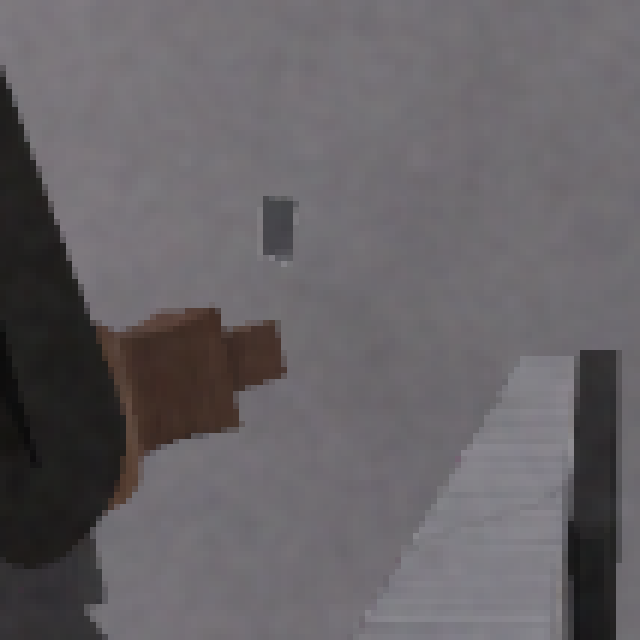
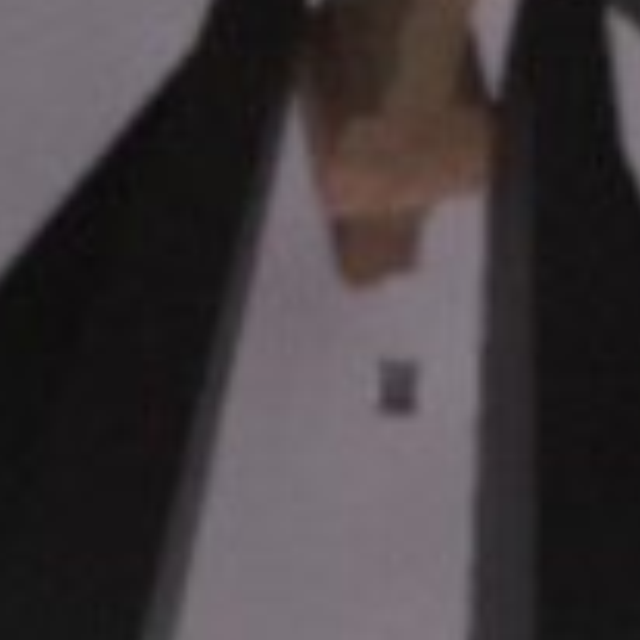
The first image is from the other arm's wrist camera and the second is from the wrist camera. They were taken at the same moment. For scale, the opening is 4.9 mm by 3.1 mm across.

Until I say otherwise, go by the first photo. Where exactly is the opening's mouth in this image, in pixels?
(277, 229)
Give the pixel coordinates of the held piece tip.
(269, 349)
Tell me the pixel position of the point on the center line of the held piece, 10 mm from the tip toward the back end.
(184, 375)
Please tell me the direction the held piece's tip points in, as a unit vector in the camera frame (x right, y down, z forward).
[0.55, -0.12, 0.83]
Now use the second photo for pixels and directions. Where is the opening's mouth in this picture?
(397, 386)
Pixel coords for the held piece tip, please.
(359, 266)
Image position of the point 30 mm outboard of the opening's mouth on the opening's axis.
(444, 233)
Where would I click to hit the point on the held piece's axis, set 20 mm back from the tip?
(383, 152)
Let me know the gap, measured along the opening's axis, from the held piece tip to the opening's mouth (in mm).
6.0
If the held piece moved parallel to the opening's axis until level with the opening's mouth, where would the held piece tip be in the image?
(353, 295)
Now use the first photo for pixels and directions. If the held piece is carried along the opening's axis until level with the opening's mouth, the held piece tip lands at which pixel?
(318, 334)
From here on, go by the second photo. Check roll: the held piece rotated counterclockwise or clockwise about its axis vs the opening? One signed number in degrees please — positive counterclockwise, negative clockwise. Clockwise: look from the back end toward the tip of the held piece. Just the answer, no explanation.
14
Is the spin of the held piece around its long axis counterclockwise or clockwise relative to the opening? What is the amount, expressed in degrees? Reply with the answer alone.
14° counterclockwise
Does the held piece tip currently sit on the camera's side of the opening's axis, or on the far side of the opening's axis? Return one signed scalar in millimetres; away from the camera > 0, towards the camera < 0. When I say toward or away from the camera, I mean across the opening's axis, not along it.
6.9
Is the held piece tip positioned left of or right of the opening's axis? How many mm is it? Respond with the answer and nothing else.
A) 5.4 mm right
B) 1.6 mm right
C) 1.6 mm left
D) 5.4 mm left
D
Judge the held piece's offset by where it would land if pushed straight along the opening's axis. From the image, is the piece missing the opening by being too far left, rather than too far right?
Yes
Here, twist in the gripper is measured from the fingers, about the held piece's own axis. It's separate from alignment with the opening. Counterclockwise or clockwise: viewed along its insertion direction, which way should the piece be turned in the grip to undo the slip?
It should be turned clockwise in the grip.
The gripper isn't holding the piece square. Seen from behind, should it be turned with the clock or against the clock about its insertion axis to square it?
It should be turned with the clock.
